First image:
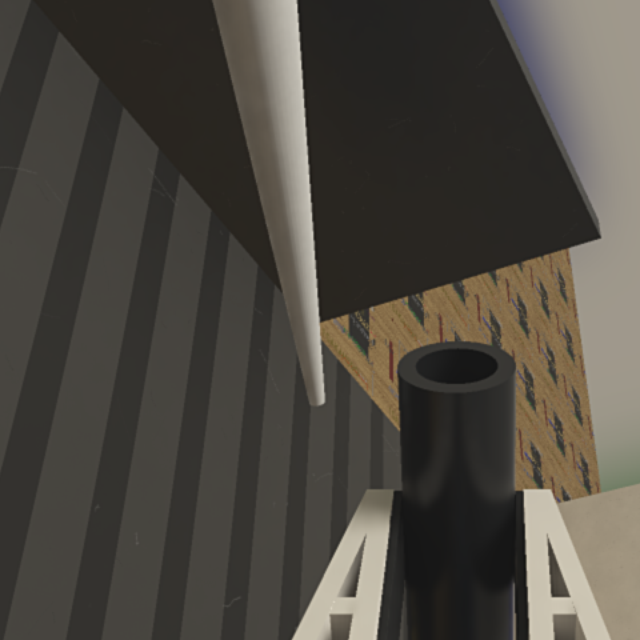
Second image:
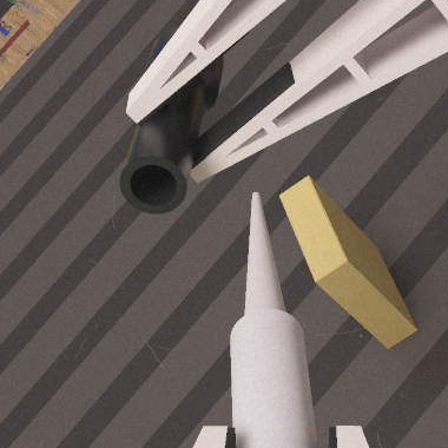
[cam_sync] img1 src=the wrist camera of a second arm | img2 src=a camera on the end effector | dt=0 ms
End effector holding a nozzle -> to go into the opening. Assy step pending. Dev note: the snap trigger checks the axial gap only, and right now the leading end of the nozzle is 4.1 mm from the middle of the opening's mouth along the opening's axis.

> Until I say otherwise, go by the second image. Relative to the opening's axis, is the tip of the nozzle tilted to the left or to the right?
Left

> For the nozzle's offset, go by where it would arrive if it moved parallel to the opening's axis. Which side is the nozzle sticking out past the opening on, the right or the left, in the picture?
right

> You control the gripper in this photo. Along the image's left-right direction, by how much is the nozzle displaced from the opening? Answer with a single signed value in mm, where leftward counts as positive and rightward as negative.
-22.5 mm
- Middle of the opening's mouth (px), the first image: [456, 365]
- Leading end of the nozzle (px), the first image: [317, 401]
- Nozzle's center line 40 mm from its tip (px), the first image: [260, 36]
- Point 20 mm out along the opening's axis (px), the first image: [454, 213]
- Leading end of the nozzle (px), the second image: [256, 195]
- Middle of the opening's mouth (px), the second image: [153, 185]
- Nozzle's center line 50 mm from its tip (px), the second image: [267, 337]
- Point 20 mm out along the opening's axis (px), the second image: [140, 233]
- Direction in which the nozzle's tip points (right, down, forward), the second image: [-0.10, -0.55, 0.83]
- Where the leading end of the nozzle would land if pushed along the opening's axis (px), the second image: [256, 186]
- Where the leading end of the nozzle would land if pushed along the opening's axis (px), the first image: [319, 434]
